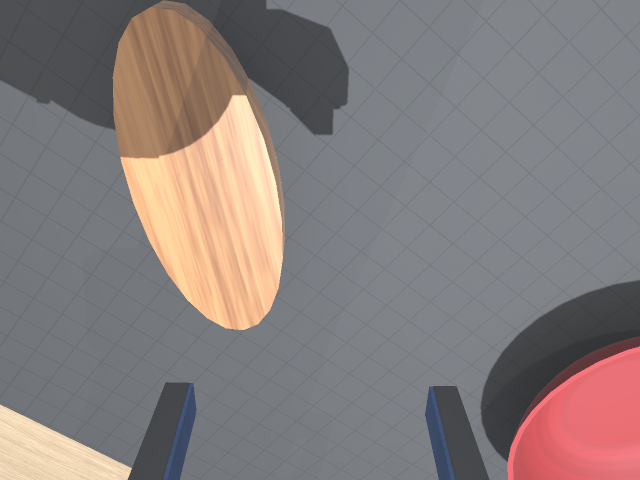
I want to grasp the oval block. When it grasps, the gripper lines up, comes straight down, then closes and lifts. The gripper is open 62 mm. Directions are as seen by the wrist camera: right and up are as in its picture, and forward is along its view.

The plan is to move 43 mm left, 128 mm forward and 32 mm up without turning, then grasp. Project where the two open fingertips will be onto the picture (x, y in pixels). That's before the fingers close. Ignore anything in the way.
(164, 260) and (290, 262)

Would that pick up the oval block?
Yes.

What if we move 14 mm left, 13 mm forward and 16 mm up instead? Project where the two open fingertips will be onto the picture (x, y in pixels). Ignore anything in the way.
(157, 328) and (370, 331)

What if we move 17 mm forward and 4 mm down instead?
(207, 395) and (416, 398)

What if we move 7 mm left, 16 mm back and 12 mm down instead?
(150, 464) and (409, 467)

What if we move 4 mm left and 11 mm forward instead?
(190, 384) and (406, 387)
